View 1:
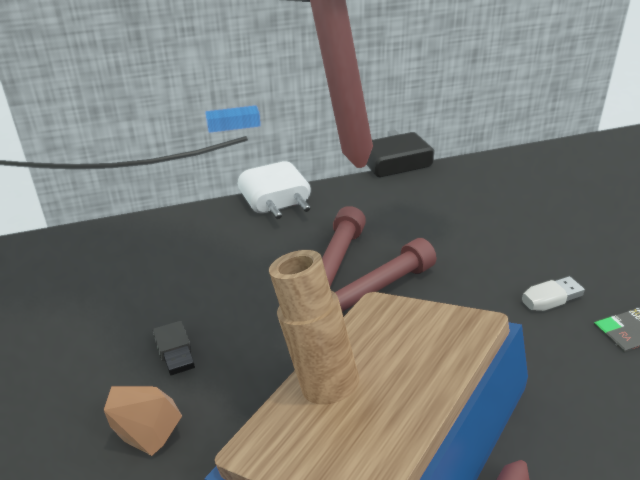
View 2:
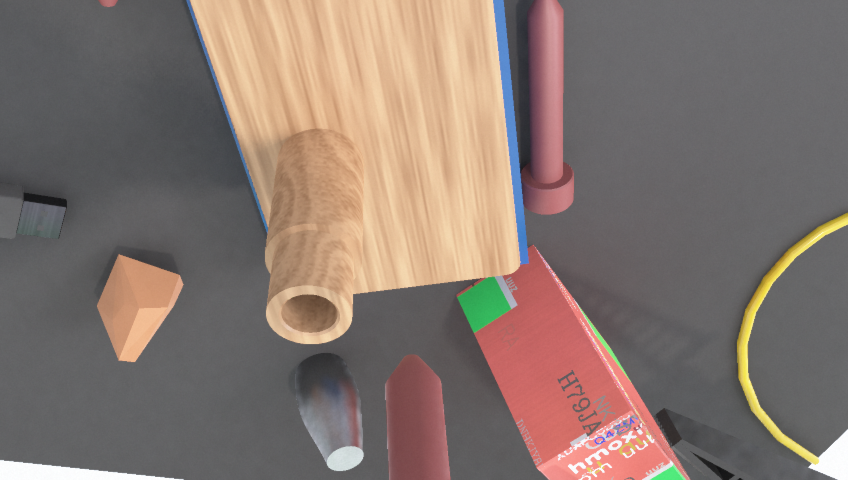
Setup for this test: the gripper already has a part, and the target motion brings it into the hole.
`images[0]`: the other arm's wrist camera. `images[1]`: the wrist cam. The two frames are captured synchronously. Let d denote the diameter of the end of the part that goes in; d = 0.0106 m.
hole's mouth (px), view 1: (295, 263)
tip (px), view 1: (360, 166)
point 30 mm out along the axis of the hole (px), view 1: (273, 190)
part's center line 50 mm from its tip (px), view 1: (330, 15)
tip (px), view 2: (411, 360)
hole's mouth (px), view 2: (309, 315)
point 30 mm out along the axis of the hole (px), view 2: (301, 420)
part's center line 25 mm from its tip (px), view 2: (419, 470)
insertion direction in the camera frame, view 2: [-0.03, -0.68, 0.74]
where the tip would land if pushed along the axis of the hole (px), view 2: (408, 247)
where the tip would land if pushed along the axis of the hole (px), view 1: (379, 247)
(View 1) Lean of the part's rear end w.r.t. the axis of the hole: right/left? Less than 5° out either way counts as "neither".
neither
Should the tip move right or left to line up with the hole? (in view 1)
left
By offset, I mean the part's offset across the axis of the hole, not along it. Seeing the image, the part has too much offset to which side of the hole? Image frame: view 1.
The right
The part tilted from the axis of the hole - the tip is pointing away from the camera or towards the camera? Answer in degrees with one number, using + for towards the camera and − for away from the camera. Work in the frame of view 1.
-1
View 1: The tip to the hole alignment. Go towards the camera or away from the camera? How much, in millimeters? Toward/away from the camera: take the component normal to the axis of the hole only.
away, 3.6 mm
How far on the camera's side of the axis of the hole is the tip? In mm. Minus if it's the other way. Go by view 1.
3.6
